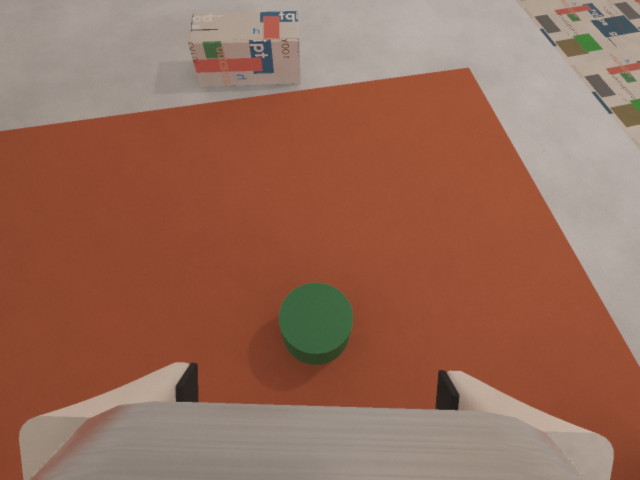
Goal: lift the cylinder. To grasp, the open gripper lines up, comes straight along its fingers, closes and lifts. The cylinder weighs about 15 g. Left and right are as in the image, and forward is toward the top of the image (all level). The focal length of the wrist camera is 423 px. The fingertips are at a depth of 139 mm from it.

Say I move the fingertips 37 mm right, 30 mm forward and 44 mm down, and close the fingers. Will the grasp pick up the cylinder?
No.

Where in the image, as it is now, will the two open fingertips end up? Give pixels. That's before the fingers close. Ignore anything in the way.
(312, 332) and (483, 337)
